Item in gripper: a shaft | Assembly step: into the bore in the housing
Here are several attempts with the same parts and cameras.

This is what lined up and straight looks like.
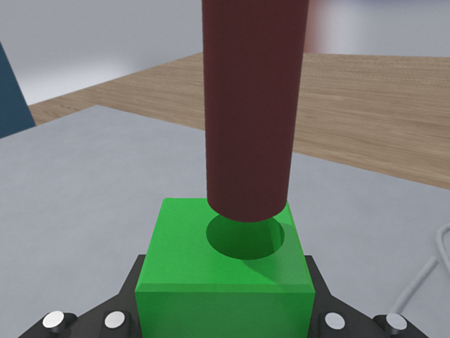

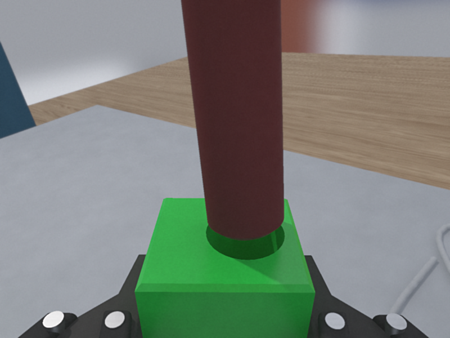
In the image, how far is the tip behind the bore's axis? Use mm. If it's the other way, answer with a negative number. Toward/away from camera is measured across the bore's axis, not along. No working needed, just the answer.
0.0
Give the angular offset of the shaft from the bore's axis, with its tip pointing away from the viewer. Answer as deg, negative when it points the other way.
-5.4

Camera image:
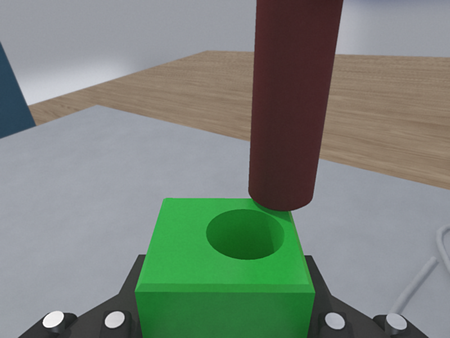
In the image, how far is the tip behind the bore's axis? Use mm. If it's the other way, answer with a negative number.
20.9
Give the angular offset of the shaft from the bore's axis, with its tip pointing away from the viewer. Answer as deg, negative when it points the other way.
0.0

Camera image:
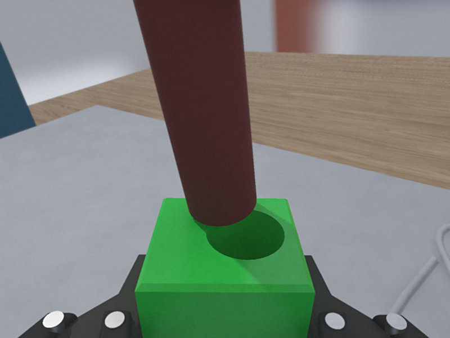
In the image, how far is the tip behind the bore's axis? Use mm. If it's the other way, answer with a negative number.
10.8
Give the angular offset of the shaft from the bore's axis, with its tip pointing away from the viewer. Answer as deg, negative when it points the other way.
9.8
